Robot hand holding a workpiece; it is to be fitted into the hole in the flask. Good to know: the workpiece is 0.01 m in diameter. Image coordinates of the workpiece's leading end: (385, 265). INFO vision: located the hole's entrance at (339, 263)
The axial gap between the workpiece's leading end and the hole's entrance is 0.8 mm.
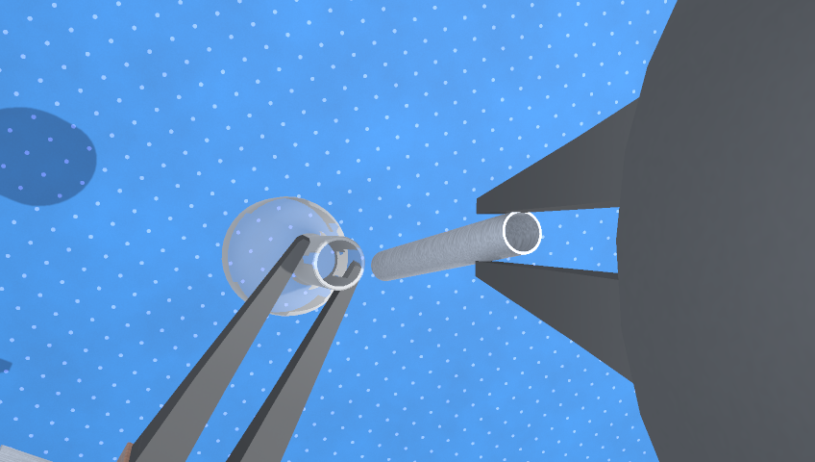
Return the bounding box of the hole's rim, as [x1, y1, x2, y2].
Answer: [317, 240, 361, 286]
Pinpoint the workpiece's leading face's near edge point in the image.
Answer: (371, 264)
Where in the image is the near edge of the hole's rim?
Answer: (317, 260)
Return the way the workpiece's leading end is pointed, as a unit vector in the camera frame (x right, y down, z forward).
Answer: [-0.38, 0.12, 0.92]
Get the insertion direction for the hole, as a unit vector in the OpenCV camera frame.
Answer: [-0.38, -0.01, 0.92]
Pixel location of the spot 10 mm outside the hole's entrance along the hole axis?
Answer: (349, 264)
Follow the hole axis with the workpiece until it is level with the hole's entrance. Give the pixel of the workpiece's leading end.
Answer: (384, 265)
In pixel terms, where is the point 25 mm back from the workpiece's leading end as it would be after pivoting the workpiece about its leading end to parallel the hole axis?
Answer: (414, 269)
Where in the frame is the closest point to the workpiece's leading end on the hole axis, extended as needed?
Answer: (340, 263)
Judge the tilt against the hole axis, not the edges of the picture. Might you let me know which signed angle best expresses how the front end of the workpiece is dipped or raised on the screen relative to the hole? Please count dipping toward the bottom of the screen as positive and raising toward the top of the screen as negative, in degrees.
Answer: +7.3°
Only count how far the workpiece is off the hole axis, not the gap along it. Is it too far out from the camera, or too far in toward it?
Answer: Too far out from the camera, 15 mm.
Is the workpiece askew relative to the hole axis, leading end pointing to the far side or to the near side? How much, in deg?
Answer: 1.0° to the far side
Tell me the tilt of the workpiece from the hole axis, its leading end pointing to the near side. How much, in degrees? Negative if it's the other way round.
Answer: -1.0
